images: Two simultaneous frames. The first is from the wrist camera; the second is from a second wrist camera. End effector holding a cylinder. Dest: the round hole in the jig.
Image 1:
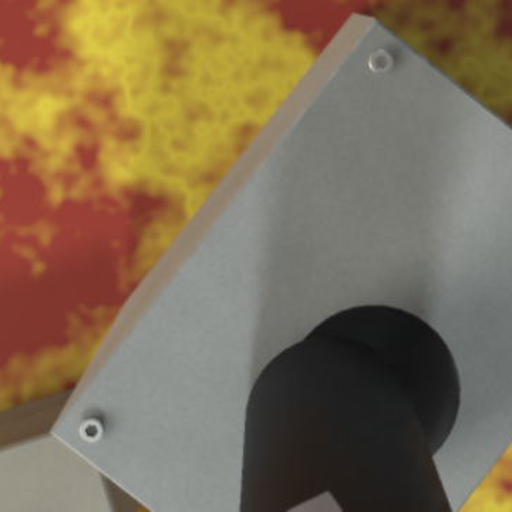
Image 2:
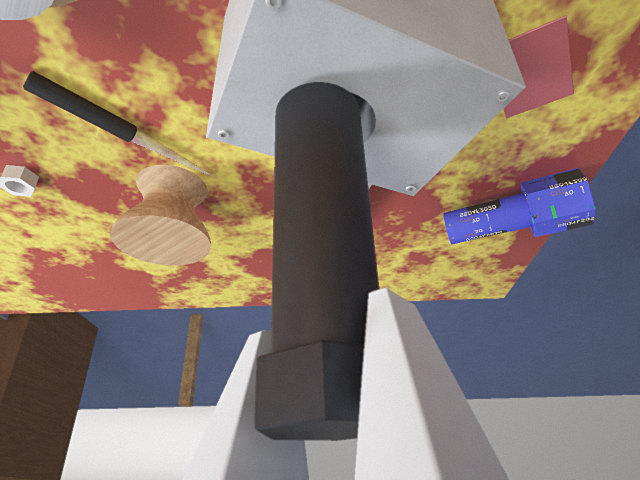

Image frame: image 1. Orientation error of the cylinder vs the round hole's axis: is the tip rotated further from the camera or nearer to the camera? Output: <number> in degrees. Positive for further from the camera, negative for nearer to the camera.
0

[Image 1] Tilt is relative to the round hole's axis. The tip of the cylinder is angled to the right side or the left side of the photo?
It is angled to the left side.

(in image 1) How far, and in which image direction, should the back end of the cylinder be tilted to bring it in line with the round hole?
2° to the left

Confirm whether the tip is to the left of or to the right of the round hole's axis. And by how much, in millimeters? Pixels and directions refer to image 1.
8.3 mm left

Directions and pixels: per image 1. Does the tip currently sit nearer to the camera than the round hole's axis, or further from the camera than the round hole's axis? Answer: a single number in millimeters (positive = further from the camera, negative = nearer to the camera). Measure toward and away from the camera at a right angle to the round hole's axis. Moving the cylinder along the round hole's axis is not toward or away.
2.8
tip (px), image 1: (329, 420)
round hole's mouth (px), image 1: (373, 392)
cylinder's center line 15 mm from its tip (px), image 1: (334, 458)
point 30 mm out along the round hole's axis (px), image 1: (387, 472)
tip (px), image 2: (317, 115)
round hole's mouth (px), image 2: (333, 124)
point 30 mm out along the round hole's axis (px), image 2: (336, 190)
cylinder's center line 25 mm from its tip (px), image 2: (320, 172)
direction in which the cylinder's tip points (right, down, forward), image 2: [-0.04, -0.87, 0.50]
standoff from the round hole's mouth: 2.7 mm
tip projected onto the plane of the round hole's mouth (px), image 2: (317, 110)
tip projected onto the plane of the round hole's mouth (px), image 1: (328, 414)

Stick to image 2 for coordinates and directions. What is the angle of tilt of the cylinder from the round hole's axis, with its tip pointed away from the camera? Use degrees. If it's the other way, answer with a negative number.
-2
